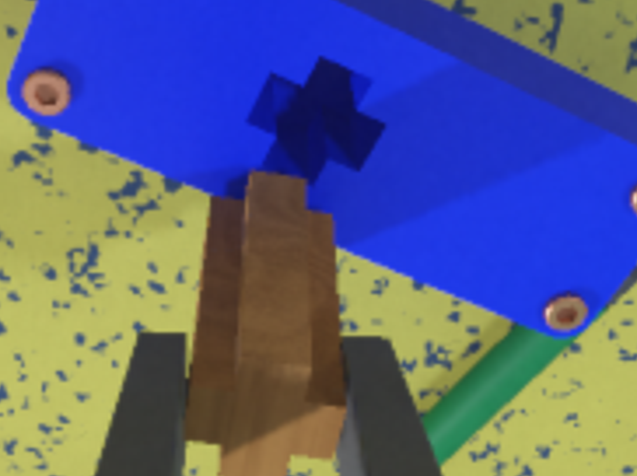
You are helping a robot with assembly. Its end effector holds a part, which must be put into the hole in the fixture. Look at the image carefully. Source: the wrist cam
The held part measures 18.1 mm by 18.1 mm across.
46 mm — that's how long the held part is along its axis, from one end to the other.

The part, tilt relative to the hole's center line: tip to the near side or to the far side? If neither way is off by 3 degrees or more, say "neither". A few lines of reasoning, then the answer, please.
If it were straight, the part would be seen about 30° from end-on
It's seen about 29° from end-on
Its back end leans 30 - 29 = 1° to the near side, so its tip points to the far side
=> neither
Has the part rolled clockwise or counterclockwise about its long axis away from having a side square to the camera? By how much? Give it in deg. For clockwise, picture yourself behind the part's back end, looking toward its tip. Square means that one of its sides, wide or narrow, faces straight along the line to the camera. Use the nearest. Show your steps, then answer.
Across its tip, its midline runs from (207, 219) to (327, 237)
Square to the camera, that would run from (206, 227) to (328, 229)
So it's rolled about 8° clockwise
=> clockwise, 8 degrees
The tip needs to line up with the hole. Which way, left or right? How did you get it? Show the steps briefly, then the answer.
Tip at (267, 228), hole at (316, 123)
Gap along the axis ≈ 2.4 mm
Pushed straight in, it lands at (267, 220)
Its miss has a component of 56.4 px left
Scale that way ≈ 6.85 px/mm
Offset = 56.4 / 6.85 = 8.2 mm
=> right
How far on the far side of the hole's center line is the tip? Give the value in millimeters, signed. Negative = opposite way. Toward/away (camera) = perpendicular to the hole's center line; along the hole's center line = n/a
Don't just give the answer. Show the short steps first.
Tip at (267, 228), hole at (316, 123)
Gap along the axis ≈ 2.4 mm
Pushed straight in, it lands at (267, 220)
Its miss has a component of 92.4 px to the far side
Scale that way ≈ 6.12 px/mm
Offset = 92.4 / 6.12 = 15.1 mm
=> +15.1
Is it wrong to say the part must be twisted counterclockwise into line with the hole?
Yes
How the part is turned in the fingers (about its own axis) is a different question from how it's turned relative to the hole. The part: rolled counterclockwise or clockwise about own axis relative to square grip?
clockwise
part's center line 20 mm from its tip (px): (265, 302)
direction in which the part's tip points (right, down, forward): [0.02, -0.58, 0.82]
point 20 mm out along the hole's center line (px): (324, 191)
